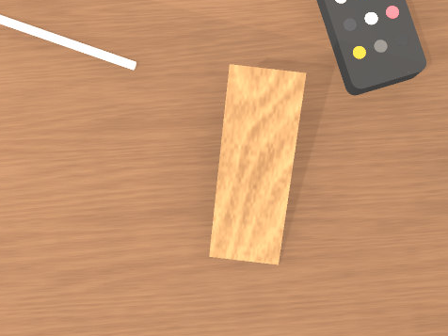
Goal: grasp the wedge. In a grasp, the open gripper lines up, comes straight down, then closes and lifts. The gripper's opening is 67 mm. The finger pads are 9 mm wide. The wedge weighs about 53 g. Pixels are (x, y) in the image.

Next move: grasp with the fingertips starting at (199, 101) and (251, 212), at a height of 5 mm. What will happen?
A finger hits the wedge on the way in.
